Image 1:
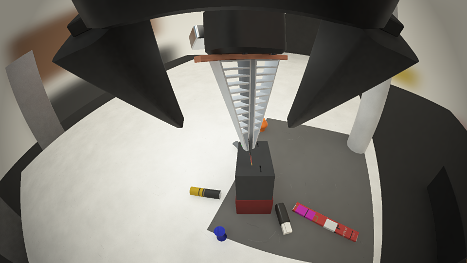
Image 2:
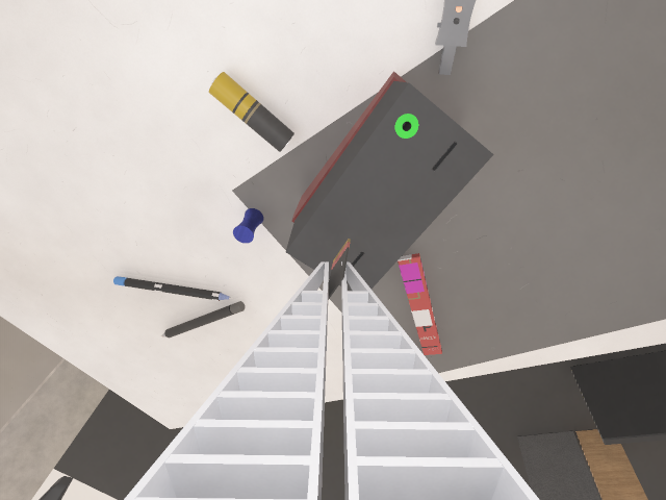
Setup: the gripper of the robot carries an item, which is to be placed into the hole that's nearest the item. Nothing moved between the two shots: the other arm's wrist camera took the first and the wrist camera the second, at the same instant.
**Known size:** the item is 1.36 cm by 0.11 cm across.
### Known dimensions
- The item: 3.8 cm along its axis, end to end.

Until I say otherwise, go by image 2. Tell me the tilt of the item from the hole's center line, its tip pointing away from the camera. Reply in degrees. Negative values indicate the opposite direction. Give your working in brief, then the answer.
If it were straight, the item would be seen about 27° from end-on
It's seen about 24° from end-on
Its tail end leans 27 - 24 = 3° towards the camera, so its tip points away from the camera
Answer: 3

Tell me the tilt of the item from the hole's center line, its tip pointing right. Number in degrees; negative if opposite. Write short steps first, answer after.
Tip at (341, 250)
30 mm back along its center line: (335, 280)
If it were straight, that would be at (342, 284)
The difference has a component of 6.7 px left
At about 2.56 px/mm, that's 6.7 / 2.56 = 2.6 mm
Its tail end leans asin(2.6 / 30) = 5° that way, so its tip points right
Answer: 5

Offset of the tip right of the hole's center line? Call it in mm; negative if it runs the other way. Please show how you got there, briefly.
Tip at (341, 250), hole at (354, 262)
Gap along the axis ≈ 6.8 mm
Pushed straight in, it lands at (341, 243)
Its miss has a component of 11.5 px left
Scale that way ≈ 2.03 px/mm
Offset = 11.5 / 2.03 = 5.7 mm
Answer: -5.7

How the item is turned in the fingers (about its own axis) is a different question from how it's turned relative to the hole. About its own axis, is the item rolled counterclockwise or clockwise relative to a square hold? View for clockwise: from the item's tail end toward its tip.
Clockwise

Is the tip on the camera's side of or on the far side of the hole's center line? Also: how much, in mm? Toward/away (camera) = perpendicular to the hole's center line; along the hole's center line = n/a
Camera's side, 11.1 mm

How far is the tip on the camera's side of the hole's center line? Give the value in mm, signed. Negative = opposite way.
11.1

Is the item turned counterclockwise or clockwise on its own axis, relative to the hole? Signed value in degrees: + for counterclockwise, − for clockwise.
4

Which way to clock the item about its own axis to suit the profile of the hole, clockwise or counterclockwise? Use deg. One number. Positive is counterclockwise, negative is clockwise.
-4
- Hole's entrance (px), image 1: (260, 168)
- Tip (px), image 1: (251, 162)
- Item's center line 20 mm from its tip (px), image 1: (249, 148)
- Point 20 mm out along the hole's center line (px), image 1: (260, 155)
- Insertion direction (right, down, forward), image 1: [0.04, 0.91, 0.41]
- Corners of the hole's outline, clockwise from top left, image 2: (361, 251), (364, 253), (347, 273), (344, 272)
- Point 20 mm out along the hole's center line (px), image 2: (356, 284)
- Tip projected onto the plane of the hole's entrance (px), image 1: (251, 166)
